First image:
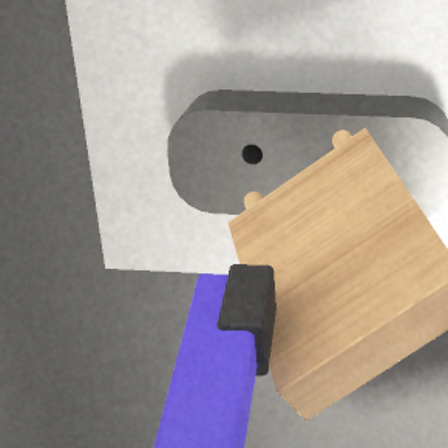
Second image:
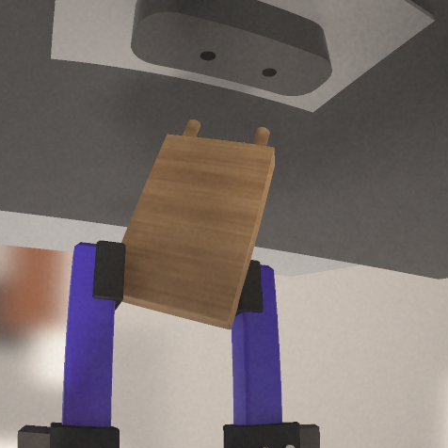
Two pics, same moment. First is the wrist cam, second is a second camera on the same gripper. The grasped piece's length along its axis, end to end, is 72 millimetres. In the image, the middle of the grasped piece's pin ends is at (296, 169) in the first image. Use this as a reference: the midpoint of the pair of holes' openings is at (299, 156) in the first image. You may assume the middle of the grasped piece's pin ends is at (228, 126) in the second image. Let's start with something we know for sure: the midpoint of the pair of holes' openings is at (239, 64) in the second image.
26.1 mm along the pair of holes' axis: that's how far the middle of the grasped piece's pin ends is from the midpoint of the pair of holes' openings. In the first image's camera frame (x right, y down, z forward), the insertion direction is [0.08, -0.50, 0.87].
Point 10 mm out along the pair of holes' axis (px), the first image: (294, 169)
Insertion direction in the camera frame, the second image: [0.02, -0.99, 0.15]
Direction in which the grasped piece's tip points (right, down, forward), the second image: [0.31, -0.90, 0.32]
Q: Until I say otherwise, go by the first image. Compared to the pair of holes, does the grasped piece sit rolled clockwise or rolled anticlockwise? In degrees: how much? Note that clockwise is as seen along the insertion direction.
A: 32° anticlockwise
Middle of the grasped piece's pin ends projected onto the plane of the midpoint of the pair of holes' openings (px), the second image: (226, 71)
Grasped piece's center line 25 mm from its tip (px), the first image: (320, 218)
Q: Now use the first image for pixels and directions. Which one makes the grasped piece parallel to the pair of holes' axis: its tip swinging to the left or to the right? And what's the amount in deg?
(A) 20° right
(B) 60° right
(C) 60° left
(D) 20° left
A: A
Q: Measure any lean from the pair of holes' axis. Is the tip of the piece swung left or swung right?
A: It's swung left.
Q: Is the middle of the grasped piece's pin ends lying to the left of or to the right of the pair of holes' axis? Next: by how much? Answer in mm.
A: 0.5 mm right
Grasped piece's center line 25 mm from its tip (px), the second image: (210, 178)
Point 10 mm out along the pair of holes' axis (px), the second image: (240, 84)
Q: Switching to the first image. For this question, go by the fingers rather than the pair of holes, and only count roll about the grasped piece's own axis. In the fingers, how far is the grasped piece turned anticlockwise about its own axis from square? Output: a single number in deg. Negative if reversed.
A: 32
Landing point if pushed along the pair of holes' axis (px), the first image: (309, 134)
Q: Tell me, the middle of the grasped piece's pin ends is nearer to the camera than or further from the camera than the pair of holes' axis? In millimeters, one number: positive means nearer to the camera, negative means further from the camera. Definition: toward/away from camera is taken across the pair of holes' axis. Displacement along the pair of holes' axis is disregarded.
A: 7.1
